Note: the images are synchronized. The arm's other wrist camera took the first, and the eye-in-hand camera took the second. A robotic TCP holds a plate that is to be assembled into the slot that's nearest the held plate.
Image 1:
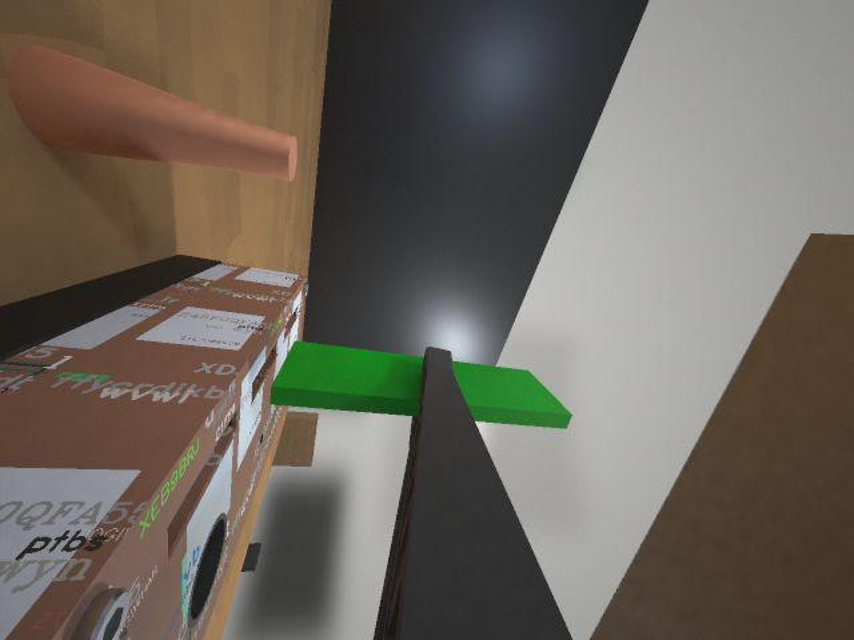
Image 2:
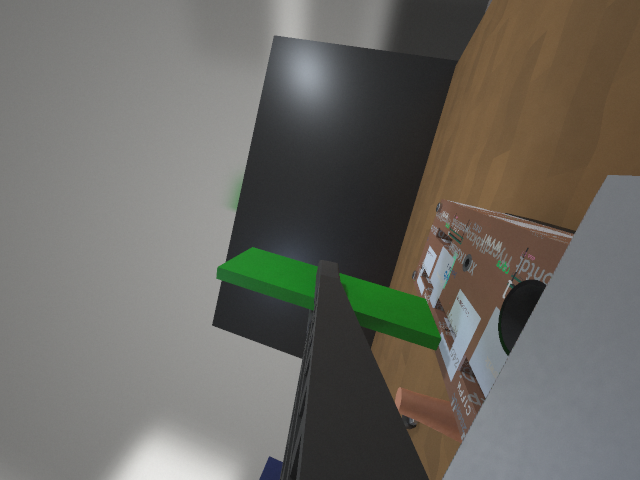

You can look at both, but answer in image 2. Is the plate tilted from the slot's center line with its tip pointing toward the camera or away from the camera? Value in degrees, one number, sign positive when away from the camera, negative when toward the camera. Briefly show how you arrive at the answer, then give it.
If it were straight, the plate would be seen about 72° from end-on
It's seen about 72° from end-on
Its rear end leans 72 - 72 = 0°
Final answer: 0

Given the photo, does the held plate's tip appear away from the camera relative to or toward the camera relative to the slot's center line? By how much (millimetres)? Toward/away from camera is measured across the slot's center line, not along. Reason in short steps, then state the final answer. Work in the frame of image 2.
Image 2: tip at (430, 321), slot at (442, 320)
Image 1: tip at (283, 368), slot at (267, 366)
Let g be the gap along the axis, d the offset away from image 2's camera, and s the offset downward in image 2
s ≈ 2.1 mm
In image 2 it looks 4.4 mm out along the axis: 0.94 g + 0.33 d = 4.4
In image 1 it looks 0.1 mm across the axis (down is positive): -0.82 d - 0.57 s = 0.1
Solving: g = 5.2 mm, d = -1.6 mm
Final answer: toward, 1.6 mm

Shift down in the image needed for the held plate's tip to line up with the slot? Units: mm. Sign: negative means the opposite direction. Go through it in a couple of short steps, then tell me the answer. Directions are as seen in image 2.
Tip at (430, 321), slot at (442, 320)
Gap along the axis ≈ 5.3 mm
Pushed straight in, it lands at (443, 325)
Its miss has a component of 5.0 px down in the image
Scale that way ≈ 2.35 px/mm
Offset = 5.0 / 2.35 = 2.1 mm
Final answer: -2.1

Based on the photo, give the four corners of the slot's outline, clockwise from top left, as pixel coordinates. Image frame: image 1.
(279, 338), (277, 353), (251, 402), (252, 383)

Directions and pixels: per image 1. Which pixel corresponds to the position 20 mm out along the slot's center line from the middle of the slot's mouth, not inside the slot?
(332, 372)

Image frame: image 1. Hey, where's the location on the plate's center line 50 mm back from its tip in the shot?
(436, 384)

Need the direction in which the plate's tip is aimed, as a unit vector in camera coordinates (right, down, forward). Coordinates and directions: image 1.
[-0.96, -0.15, -0.24]

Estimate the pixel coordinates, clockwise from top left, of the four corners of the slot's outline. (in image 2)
(437, 297), (455, 336), (449, 349), (433, 307)

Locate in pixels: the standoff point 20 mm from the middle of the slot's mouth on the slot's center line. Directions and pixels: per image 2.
(397, 305)

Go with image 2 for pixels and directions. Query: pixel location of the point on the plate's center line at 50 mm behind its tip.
(321, 287)

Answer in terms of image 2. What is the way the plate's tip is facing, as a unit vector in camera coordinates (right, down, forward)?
[0.95, 0.27, -0.15]

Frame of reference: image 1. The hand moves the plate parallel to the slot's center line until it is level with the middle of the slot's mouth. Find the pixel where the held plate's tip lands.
(265, 366)

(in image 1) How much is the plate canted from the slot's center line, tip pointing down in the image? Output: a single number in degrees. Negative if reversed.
-1
